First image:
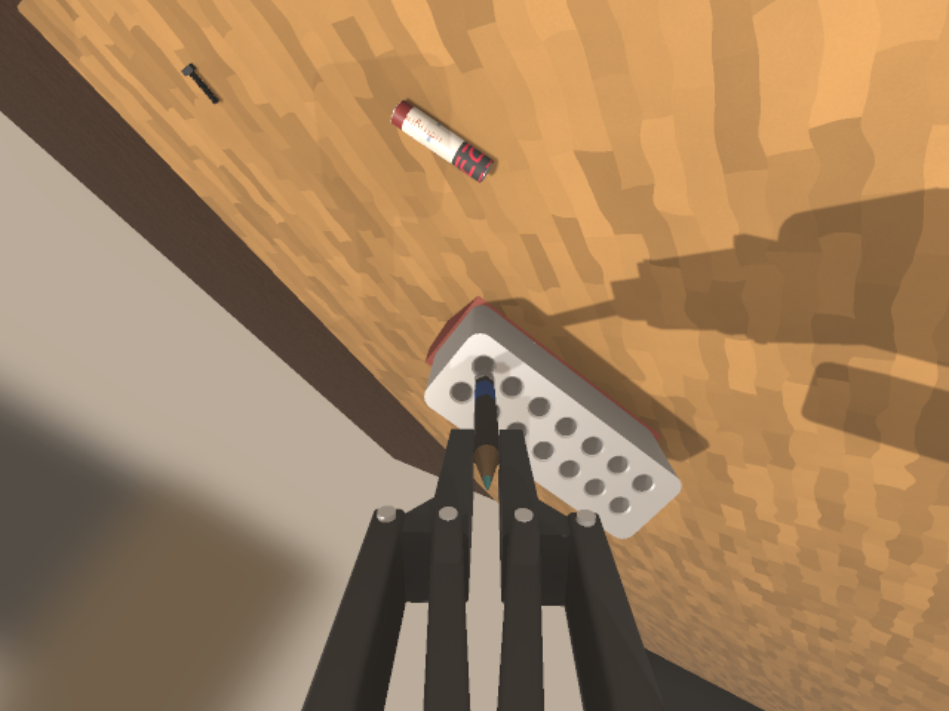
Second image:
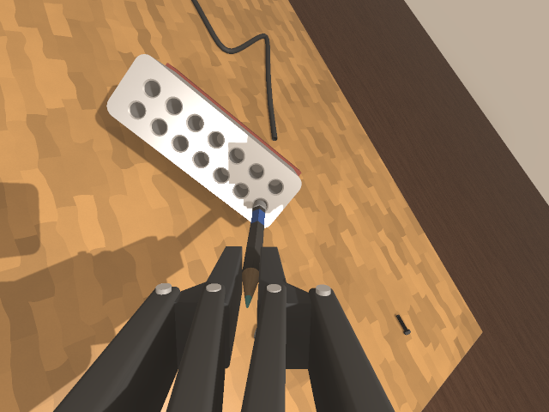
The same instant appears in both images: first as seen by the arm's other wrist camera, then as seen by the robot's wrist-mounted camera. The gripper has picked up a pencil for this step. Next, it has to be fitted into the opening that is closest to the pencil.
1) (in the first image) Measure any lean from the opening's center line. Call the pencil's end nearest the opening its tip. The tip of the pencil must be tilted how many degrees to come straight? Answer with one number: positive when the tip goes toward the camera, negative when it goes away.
+6.6°
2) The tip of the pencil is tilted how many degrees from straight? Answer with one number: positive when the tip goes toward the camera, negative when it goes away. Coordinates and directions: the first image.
-6.6°
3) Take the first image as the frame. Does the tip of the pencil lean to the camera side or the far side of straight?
It leans to the far side, by 6.6°.
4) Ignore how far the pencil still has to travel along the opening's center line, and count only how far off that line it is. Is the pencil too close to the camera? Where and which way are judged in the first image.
No.
